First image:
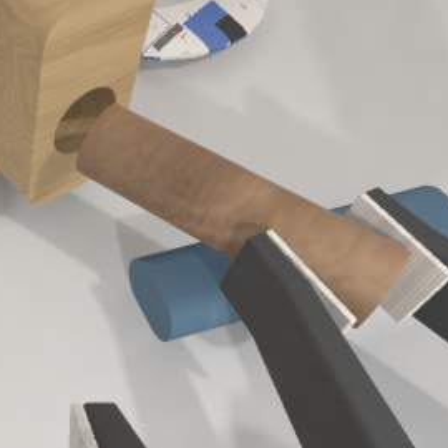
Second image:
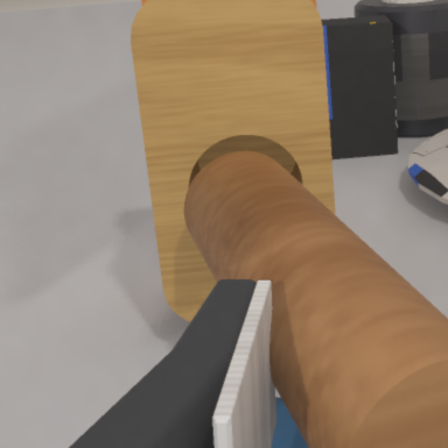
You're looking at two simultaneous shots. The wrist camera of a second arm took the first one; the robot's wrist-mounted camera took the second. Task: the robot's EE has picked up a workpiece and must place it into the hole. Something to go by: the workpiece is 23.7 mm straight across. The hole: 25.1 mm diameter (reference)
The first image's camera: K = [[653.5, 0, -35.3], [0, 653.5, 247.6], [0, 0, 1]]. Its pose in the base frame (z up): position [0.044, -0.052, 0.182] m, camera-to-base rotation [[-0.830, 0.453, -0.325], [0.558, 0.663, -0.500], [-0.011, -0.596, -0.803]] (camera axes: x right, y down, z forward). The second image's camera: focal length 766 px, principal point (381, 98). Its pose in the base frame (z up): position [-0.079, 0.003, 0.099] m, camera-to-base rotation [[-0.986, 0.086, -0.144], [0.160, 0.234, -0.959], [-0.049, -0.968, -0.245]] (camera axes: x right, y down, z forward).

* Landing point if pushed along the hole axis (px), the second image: (241, 191)
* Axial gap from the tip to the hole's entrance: 8.0 mm
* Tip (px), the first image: (98, 139)
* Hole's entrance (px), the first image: (85, 121)

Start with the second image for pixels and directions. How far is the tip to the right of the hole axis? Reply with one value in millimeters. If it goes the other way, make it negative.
-1.2

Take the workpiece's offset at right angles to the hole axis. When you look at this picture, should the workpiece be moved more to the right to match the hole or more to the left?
right

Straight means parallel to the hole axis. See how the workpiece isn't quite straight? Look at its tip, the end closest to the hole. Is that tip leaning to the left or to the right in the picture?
Left

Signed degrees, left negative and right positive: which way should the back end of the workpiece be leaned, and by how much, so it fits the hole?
-16°
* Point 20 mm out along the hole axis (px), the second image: (245, 223)
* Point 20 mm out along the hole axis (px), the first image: (128, 159)
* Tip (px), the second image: (240, 204)
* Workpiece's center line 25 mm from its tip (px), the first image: (170, 177)
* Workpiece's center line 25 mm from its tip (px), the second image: (275, 248)
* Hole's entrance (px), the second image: (246, 188)
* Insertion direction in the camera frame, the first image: [-0.56, -0.66, 0.50]
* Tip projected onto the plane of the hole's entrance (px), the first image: (81, 124)

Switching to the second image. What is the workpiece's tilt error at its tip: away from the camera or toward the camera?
The tip is off by 2° away from the camera.
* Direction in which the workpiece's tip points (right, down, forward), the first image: [-0.76, -0.52, 0.39]
